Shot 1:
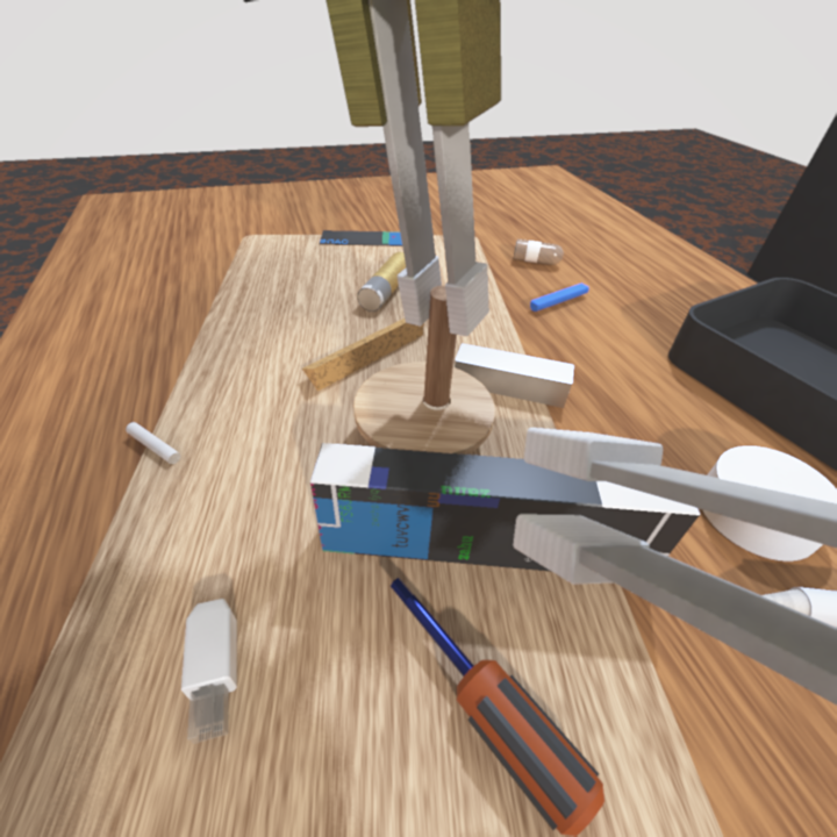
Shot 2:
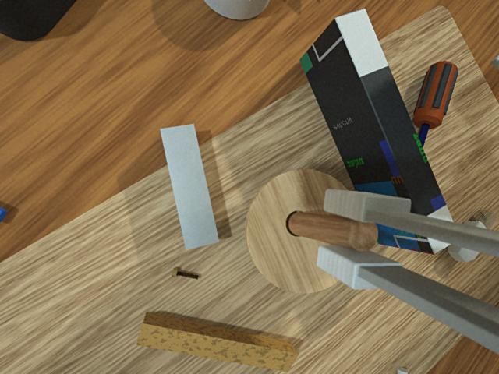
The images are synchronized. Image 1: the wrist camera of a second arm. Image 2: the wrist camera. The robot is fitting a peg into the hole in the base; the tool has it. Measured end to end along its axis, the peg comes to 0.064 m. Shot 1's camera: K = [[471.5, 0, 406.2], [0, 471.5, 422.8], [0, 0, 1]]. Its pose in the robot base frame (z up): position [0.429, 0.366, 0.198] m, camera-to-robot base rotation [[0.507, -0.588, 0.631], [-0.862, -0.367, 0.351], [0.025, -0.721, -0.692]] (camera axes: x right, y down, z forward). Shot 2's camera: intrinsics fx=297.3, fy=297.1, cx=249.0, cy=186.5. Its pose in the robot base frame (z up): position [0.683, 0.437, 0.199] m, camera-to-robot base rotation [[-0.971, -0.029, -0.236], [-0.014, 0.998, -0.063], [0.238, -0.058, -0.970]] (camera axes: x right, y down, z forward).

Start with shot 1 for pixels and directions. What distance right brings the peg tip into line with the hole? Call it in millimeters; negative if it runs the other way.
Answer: +0.3

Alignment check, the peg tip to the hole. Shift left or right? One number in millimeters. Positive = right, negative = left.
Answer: +0.3
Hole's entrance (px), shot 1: (436,400)
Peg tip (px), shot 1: (436,398)
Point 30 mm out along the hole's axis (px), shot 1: (440,355)
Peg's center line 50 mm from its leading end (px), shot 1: (443,319)
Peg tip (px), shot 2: (299,223)
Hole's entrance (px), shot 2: (297,223)
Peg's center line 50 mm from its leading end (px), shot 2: (344,230)
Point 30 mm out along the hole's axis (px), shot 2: (320,227)
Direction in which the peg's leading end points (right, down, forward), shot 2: [-0.24, 0.06, 0.97]
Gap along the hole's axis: 1.6 mm
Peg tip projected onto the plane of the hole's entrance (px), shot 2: (298,223)
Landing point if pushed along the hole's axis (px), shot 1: (436,400)
